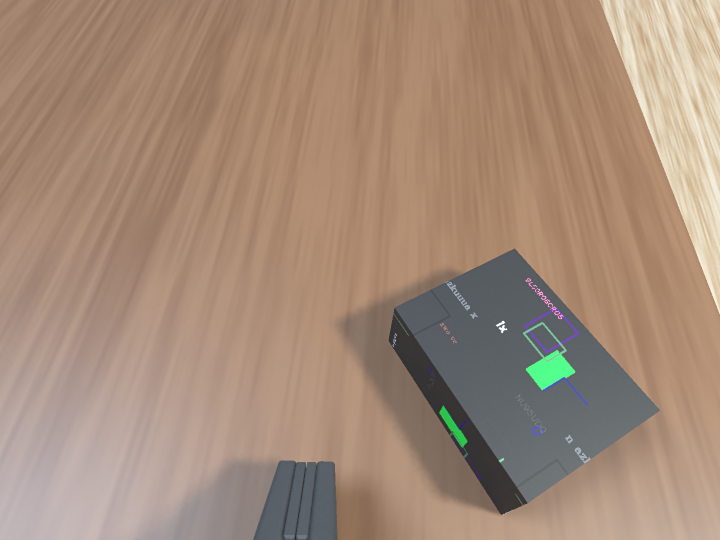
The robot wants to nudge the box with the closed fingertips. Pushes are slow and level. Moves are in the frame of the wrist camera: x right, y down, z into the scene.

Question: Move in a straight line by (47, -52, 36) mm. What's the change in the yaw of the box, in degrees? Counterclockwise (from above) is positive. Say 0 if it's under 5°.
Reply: -43
